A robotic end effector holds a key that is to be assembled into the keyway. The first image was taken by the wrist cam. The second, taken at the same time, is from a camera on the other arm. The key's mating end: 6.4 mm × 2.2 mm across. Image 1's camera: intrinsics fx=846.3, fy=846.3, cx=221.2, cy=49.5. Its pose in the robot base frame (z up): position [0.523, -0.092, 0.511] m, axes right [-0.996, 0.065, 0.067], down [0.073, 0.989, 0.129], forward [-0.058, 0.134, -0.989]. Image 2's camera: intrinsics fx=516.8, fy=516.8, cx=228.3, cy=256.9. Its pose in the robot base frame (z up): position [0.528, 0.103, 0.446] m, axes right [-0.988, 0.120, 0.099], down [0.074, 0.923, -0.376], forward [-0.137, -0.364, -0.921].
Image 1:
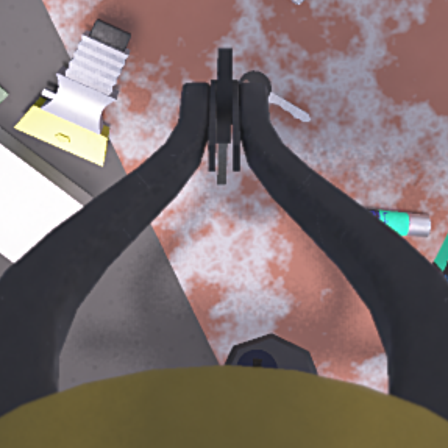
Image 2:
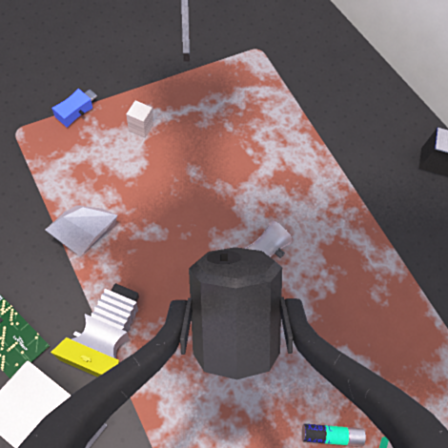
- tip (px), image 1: (221, 178)
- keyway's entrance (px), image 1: (256, 370)
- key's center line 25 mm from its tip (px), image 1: (223, 130)
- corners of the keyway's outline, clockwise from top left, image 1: (253, 358), (261, 358), (261, 382), (251, 382)
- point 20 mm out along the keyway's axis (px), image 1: (259, 347)
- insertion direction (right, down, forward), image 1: [0.00, 0.62, 0.79]
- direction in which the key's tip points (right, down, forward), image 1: [-0.01, 0.57, 0.82]
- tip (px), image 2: (186, 61)
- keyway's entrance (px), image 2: (224, 257)
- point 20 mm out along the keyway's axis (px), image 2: (222, 202)
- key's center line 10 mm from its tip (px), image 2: (185, 30)
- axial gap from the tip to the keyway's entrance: 64.2 mm
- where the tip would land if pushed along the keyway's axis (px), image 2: (194, 231)
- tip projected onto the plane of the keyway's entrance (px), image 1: (221, 280)

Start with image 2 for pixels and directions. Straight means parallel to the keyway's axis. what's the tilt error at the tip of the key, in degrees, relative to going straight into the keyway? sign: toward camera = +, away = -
-3°

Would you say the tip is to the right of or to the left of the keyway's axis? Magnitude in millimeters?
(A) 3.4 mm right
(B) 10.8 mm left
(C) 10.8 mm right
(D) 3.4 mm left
B

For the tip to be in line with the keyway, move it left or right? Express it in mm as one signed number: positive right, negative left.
10.8

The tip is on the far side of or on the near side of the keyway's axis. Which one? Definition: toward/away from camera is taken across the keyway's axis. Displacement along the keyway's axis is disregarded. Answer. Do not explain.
far side

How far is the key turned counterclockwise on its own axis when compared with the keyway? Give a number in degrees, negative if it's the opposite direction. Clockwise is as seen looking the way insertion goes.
4

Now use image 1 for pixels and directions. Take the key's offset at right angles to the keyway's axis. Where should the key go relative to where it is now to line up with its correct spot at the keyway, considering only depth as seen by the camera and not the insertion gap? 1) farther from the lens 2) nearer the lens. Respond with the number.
2

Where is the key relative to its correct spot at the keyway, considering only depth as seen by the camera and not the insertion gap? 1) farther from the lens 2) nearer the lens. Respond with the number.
1

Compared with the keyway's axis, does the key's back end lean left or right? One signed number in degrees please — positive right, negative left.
1
